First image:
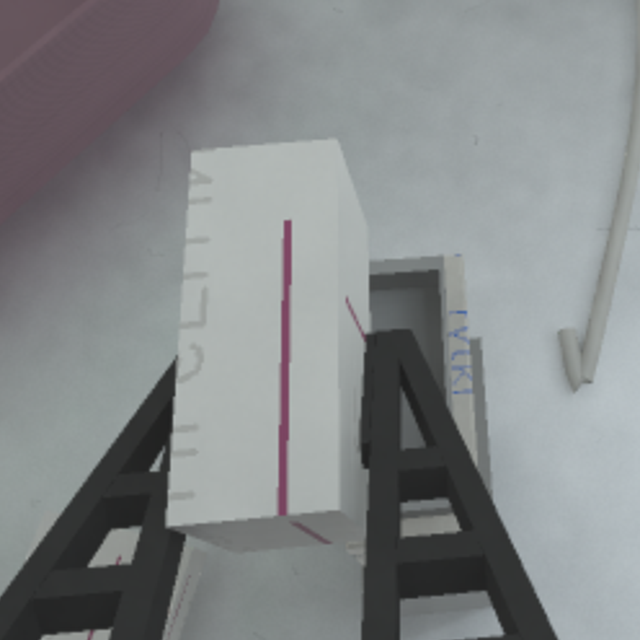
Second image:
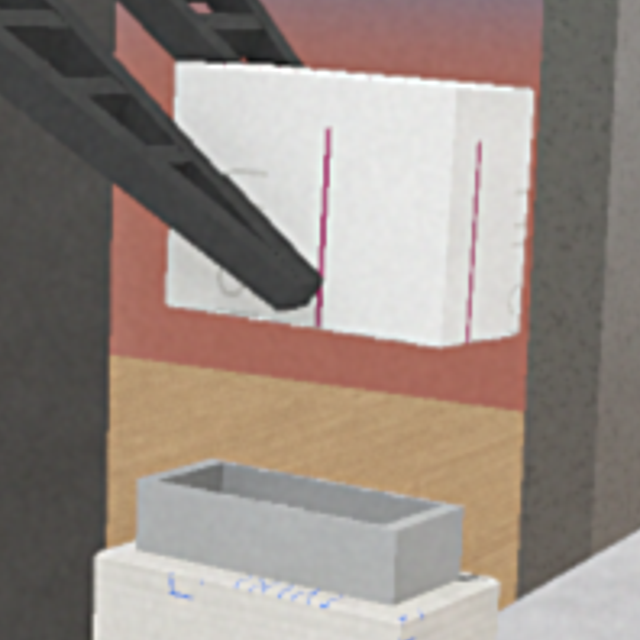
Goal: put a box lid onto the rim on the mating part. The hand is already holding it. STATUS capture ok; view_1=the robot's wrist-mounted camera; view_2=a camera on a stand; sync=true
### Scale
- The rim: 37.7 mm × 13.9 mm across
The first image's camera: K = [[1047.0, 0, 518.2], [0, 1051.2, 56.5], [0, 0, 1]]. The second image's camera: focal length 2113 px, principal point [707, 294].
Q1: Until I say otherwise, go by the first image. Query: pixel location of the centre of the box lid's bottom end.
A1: [307, 378]
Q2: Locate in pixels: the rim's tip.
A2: [405, 377]
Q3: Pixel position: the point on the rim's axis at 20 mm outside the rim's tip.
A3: [397, 342]
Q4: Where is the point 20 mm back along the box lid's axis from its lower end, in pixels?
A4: [277, 339]
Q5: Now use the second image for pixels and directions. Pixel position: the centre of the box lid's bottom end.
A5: [341, 319]
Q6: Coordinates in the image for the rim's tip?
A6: [299, 492]
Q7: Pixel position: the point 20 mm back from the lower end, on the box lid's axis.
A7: [350, 159]
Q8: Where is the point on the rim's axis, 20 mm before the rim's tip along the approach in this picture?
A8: [304, 328]
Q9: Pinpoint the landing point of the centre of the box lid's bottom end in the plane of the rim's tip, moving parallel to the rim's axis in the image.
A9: [336, 469]
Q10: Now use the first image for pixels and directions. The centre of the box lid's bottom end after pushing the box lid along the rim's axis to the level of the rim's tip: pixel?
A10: [324, 408]
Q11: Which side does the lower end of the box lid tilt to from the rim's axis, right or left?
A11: right
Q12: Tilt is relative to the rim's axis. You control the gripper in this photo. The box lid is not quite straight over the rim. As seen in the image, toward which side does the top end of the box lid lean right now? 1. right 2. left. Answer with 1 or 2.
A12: 2
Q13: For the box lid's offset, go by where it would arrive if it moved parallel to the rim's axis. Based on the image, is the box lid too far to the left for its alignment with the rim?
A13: Yes
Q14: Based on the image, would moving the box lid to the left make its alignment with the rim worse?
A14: Yes
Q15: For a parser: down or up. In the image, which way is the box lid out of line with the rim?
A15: down
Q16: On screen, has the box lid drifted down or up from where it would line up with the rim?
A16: Down
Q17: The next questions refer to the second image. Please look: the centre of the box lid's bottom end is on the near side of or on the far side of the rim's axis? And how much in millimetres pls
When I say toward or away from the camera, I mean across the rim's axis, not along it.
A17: 12.0 mm to the far side
